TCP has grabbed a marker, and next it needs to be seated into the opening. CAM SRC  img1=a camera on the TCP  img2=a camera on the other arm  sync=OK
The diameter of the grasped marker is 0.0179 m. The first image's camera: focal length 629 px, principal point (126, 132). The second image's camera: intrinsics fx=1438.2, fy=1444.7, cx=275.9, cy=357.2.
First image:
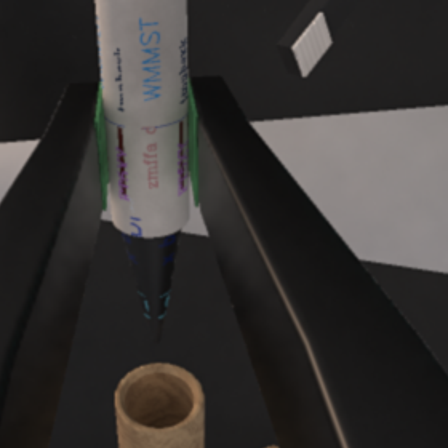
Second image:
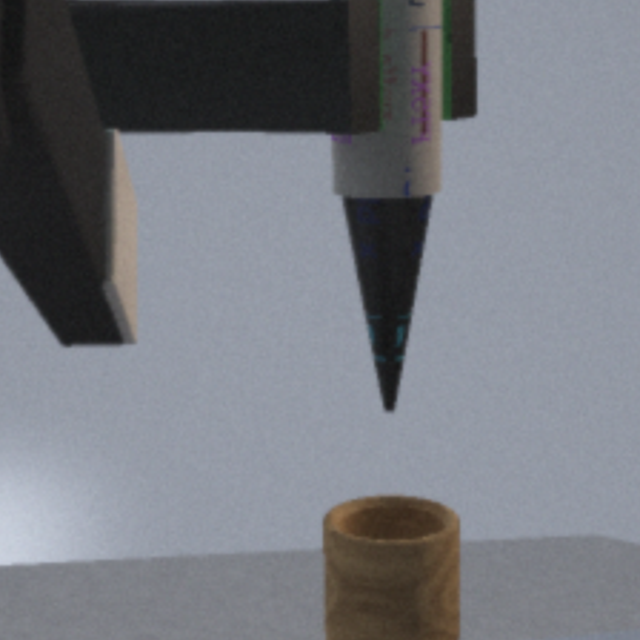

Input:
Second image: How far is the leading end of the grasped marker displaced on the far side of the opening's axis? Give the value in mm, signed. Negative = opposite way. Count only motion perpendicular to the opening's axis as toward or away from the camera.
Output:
0.2
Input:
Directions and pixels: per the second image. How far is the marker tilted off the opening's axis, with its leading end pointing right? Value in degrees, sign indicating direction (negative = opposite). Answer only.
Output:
0
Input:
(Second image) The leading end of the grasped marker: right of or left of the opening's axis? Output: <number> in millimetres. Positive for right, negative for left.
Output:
-0.2
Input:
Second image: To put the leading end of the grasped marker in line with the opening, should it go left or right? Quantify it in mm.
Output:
Right, 0.2 mm
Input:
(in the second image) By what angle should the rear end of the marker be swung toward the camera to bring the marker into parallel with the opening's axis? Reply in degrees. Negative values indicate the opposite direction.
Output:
0
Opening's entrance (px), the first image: (159, 395)
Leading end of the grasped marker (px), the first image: (156, 340)
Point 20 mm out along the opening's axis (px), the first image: (156, 338)
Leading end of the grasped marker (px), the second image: (389, 410)
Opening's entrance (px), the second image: (391, 517)
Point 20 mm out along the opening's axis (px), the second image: (390, 406)
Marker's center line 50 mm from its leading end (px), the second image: (386, 113)
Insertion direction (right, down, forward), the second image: [0.03, 0.97, 0.25]
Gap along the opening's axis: 19.3 mm
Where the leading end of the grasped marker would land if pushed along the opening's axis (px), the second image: (390, 517)
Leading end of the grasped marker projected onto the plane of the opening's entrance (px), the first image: (159, 396)
